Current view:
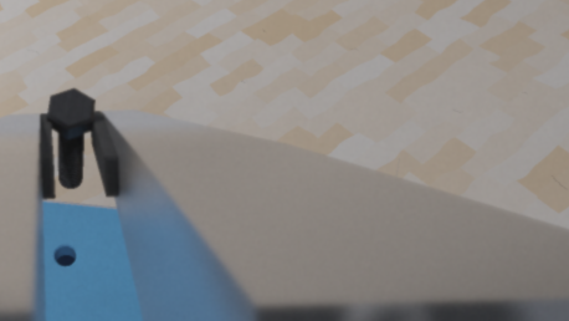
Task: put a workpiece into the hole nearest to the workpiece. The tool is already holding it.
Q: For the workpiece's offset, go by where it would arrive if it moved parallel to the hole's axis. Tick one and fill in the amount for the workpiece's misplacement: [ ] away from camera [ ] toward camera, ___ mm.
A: Toward camera, 0.7 mm
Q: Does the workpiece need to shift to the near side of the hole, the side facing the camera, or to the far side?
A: far
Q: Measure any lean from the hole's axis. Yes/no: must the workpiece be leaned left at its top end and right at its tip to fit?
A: yes
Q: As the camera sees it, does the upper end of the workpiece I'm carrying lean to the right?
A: Yes
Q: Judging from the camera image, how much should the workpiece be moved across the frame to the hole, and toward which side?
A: 3.1 mm toward the left
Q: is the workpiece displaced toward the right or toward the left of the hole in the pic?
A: toward the right
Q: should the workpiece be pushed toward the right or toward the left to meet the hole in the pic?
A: toward the left
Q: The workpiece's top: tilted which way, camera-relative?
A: Toward the camera.
